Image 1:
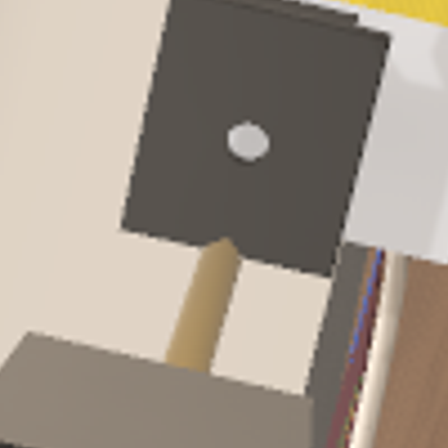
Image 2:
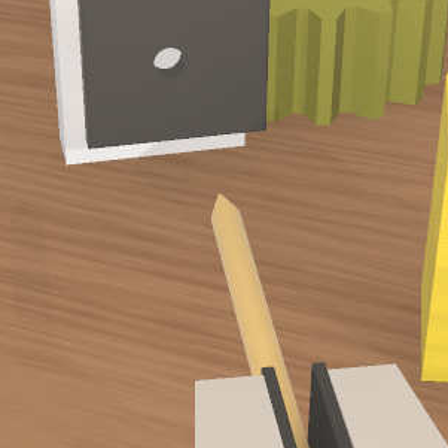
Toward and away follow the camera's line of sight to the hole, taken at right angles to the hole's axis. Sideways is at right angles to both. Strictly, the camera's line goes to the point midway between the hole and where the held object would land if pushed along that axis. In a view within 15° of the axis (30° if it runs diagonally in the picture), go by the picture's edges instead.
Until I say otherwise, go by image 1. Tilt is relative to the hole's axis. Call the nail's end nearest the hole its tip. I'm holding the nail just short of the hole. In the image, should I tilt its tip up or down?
Down

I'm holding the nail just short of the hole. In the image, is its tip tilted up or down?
Up

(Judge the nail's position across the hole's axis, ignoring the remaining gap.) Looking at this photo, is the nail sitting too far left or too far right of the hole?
It's sitting too far right.

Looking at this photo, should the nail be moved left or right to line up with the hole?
It should be moved left.

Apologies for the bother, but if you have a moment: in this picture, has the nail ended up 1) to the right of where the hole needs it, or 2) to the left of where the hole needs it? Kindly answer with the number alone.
1
